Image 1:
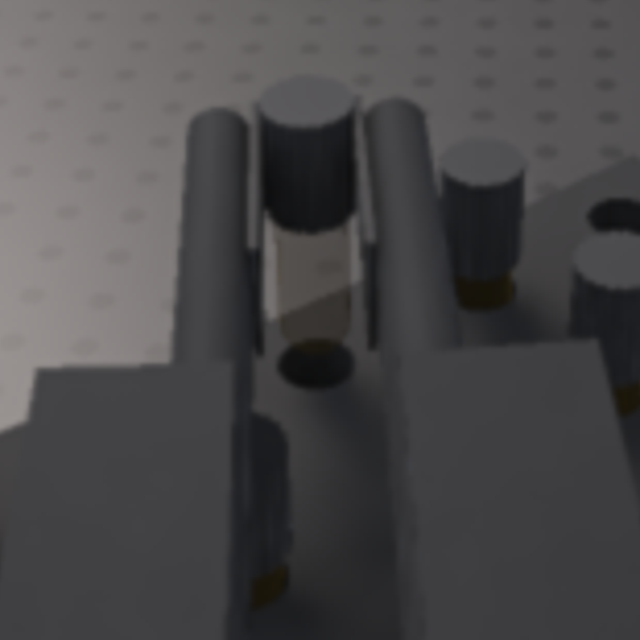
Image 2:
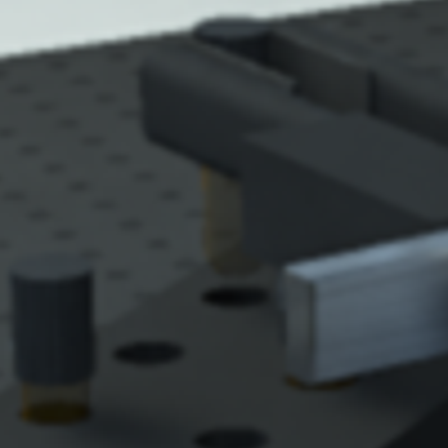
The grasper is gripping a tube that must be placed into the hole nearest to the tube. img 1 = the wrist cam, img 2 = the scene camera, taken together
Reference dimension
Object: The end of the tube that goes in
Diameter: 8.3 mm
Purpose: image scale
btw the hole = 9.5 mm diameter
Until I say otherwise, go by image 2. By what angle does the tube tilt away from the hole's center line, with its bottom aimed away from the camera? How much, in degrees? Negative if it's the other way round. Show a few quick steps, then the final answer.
If it were straight, the tube would be seen about 71° from end-on
It's seen about 71° from end-on
Its tail end leans 71 - 71 = 0°
=> 0
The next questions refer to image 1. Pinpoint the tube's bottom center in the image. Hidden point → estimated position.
(315, 345)
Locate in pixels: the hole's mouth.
(316, 363)
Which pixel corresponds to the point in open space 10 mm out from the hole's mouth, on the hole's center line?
(314, 299)
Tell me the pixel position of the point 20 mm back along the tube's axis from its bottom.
(310, 209)
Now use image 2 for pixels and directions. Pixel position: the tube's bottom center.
(236, 276)
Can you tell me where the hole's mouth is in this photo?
(236, 296)
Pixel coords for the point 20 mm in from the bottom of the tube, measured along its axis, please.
(233, 131)
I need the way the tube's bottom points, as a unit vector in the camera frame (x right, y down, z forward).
[0.04, 0.93, 0.38]
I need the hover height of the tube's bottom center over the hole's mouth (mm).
2.9
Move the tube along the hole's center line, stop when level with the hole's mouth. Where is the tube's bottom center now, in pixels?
(236, 296)
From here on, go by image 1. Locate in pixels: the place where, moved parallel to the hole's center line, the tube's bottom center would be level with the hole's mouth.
(316, 363)
